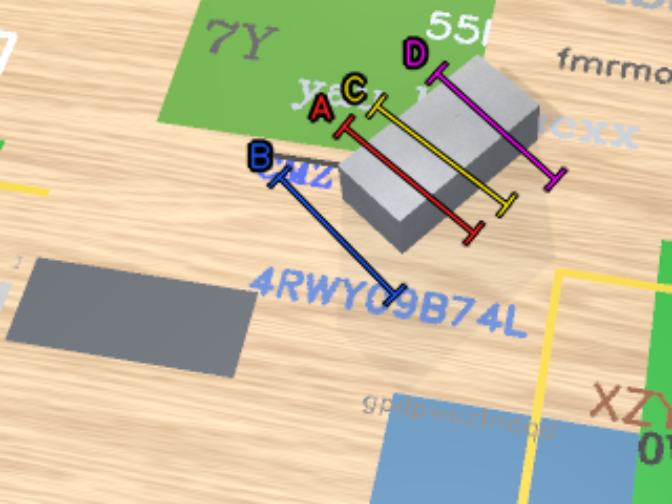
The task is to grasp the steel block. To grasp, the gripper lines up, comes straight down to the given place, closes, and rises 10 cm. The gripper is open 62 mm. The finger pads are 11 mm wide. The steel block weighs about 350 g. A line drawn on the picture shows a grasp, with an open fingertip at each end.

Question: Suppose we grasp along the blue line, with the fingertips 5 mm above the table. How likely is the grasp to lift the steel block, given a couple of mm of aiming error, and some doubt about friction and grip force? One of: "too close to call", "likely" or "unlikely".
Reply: unlikely
